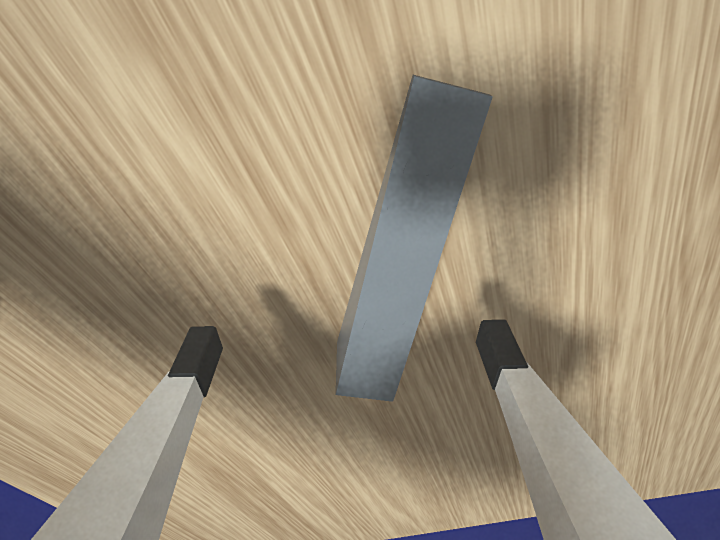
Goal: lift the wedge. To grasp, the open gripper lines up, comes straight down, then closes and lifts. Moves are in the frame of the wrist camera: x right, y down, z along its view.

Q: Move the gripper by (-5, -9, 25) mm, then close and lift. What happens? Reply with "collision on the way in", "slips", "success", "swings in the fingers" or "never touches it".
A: success
